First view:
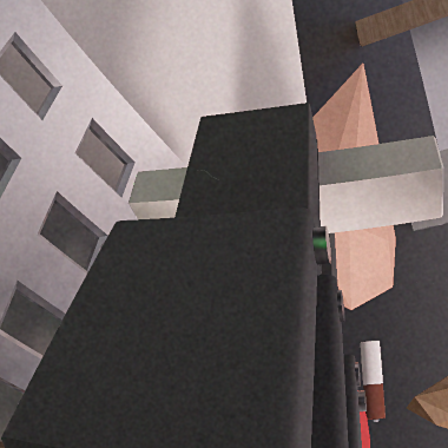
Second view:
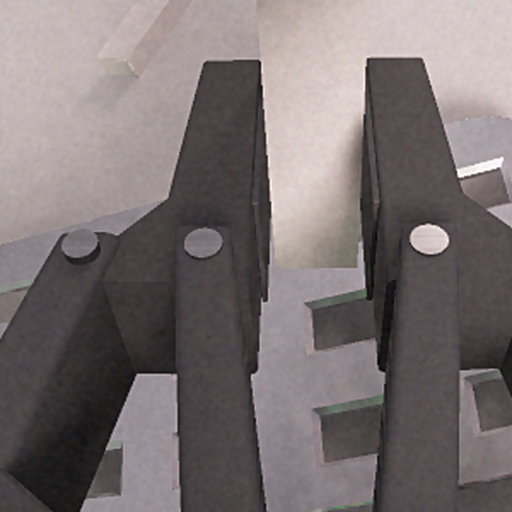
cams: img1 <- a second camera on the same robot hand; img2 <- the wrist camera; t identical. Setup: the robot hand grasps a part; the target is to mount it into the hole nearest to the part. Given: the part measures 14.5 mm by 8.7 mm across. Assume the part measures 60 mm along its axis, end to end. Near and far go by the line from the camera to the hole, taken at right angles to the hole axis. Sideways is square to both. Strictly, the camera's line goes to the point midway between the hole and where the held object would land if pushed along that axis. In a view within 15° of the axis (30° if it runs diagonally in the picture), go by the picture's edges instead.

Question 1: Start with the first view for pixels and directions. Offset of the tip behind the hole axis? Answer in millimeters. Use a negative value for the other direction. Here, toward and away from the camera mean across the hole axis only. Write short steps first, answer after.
The first view: tip at [144, 210], hole at [74, 235]
The second view: tip at [316, 251], hole at [347, 319]
Let g be the gap along the axis, d the offset away from the first view's camera, and s the offset downward in the first view
s ≈ -2.7 mm
In the first view it looks 15.6 mm out along the axis: 0.66 g + 0.75 d + 0.01 s = 15.6
In the second view it looks 1.6 mm across the axis (right is positive): 0.94 d + 0.35 s = 1.6
Solving: g = 20.6 mm, d = 2.7 mm
=> 2.7

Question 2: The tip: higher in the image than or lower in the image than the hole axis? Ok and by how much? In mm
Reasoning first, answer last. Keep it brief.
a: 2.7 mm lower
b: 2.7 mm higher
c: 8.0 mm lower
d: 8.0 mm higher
Tip at [144, 210], hole at [74, 235]
Gap along the axis ≈ 20.5 mm
Pushed straight in, it lands at [80, 222]
Its miss has a component of 11.5 px toward the top of the picture
Scale that way ≈ 4.32 px/mm
Offset = 11.5 / 4.32 = 2.7 mm
=> b

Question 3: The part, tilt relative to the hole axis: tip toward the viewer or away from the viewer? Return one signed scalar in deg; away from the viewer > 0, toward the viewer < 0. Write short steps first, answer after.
If it were straight, the part would be seen about 49° from end-on
It's seen about 66° from end-on
Its rear end leans 66 - 49 = 17° away from the viewer, so its tip points toward the viewer
=> -17

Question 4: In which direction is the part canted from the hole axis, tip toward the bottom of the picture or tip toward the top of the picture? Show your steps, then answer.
Tip at [144, 210]
50 mm back along its center line: [387, 185]
If it were straight, that would be at [370, 155]
The difference has a component of 34.8 px toward the bottom of the picture
At about 5.48 px/mm, that's 34.8 / 5.48 = 6.4 mm
Its rear end leans asin(6.4 / 50) = 7° that way, so its tip points toward the top of the picture
=> Up
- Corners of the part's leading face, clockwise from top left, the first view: [136, 174], [158, 216], [152, 244], [128, 203]
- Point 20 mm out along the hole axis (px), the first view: [137, 224]
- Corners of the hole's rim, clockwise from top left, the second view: [309, 306], [382, 290], [388, 332], [312, 348]
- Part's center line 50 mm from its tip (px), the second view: [312, 18]
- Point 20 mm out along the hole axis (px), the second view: [317, 270]
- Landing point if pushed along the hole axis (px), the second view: [346, 302]
